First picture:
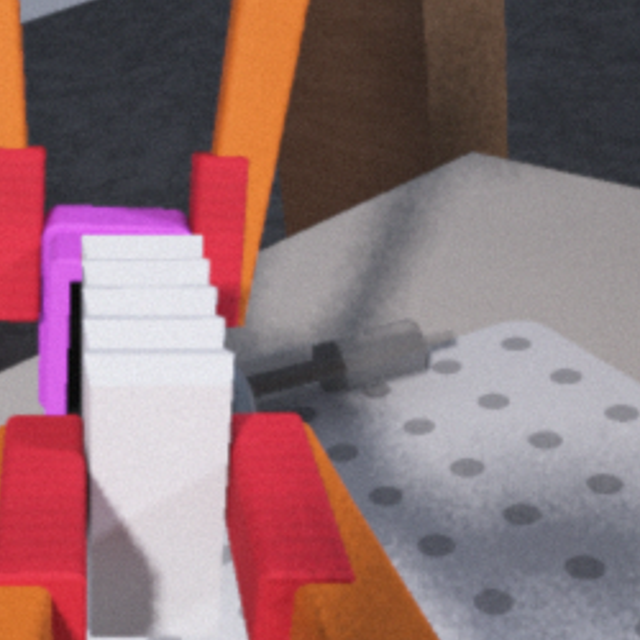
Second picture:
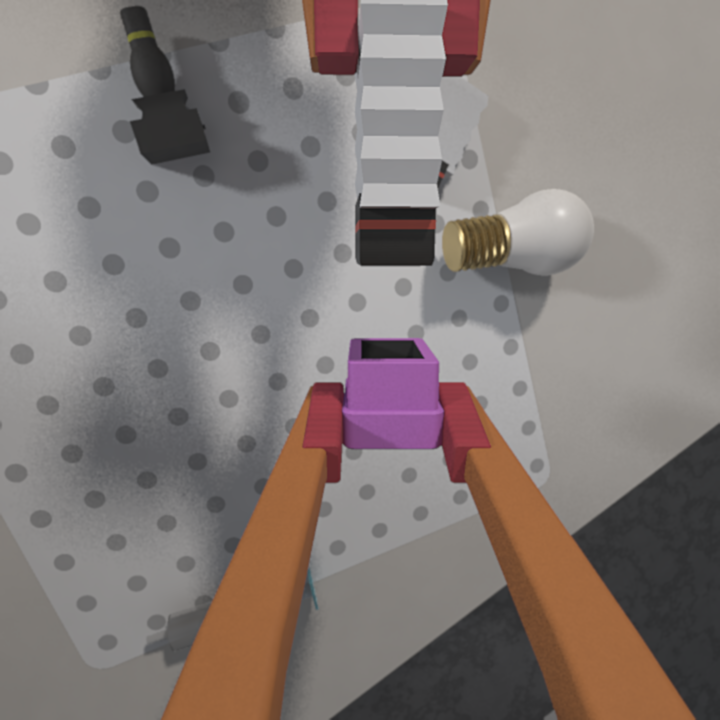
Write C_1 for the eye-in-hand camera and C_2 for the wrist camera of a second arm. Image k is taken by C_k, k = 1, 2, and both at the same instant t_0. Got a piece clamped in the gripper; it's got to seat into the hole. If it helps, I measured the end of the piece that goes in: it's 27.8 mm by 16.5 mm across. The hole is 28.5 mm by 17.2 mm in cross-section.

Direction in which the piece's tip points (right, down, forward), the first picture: [-0.01, -0.44, 0.90]
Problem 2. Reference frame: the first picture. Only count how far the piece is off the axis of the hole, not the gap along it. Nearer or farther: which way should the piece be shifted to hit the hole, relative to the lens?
Farther
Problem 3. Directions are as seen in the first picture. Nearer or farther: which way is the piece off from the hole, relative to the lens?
Nearer
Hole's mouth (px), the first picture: (115, 356)
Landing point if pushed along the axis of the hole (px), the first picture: (129, 258)
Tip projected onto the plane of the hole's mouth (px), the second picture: (389, 362)
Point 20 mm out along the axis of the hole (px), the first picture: (119, 411)
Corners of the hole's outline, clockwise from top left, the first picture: (69, 280), (169, 283), (158, 427), (64, 424)
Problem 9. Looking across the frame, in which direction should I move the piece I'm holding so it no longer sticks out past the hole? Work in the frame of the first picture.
To the left.
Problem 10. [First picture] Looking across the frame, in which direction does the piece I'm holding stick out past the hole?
To the right.
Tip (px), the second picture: (390, 264)
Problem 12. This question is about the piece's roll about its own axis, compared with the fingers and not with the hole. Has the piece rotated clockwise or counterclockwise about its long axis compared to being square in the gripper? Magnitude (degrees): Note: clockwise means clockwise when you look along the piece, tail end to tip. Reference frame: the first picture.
0°
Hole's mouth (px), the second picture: (389, 348)
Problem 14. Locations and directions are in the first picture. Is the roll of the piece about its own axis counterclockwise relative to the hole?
Yes
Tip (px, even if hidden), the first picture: (136, 320)
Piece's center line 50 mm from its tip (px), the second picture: (393, 36)
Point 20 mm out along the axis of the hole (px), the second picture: (390, 280)
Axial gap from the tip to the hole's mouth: 25 mm
